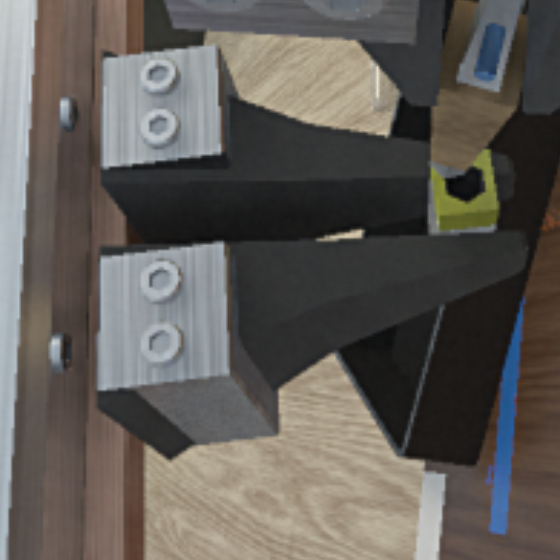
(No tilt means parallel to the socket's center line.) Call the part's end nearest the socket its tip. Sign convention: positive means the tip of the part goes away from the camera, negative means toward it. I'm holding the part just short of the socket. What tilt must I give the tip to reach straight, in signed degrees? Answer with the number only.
-4

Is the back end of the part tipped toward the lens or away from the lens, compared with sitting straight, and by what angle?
Toward the lens, 4°

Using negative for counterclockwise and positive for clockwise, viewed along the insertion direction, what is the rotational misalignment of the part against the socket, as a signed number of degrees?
+21°

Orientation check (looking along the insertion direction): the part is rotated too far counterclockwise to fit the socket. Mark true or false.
False

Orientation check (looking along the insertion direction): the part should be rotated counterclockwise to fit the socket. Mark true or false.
True

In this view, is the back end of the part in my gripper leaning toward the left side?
No

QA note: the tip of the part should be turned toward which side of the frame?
Right

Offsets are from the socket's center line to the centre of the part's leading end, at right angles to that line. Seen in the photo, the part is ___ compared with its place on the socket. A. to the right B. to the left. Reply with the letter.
B

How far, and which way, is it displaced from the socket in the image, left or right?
2 mm left

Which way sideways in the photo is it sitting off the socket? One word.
left

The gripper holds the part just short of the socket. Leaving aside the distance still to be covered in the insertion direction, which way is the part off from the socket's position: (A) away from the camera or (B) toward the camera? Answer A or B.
A

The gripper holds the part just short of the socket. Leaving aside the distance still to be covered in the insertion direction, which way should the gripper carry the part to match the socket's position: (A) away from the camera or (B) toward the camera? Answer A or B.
B
